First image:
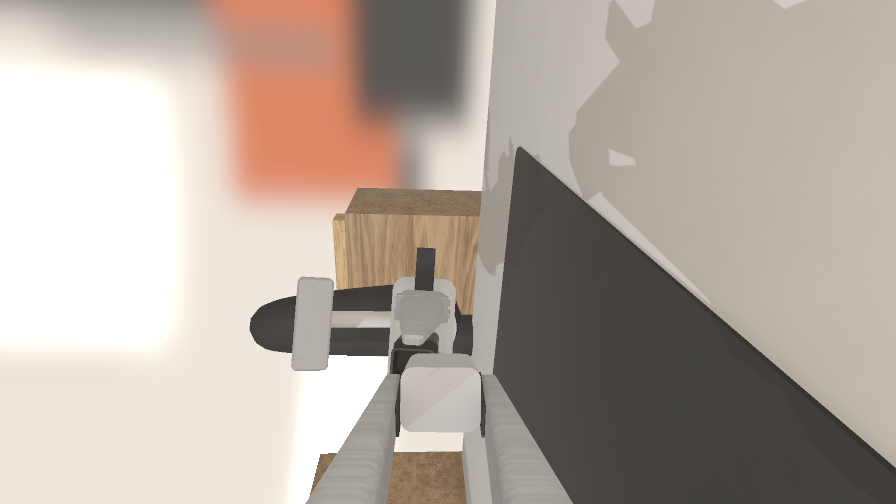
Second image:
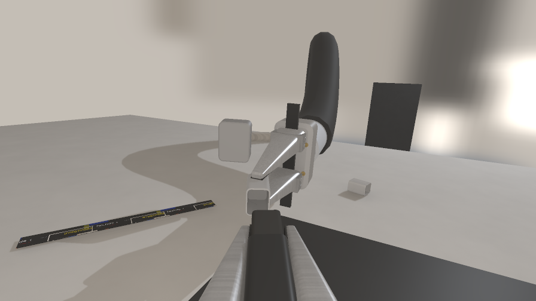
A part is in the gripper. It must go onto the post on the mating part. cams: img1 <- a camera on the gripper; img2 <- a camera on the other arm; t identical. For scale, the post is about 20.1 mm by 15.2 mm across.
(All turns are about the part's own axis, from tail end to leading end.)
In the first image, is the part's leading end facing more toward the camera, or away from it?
Away
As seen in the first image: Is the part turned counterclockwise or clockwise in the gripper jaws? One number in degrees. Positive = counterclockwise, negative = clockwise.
0
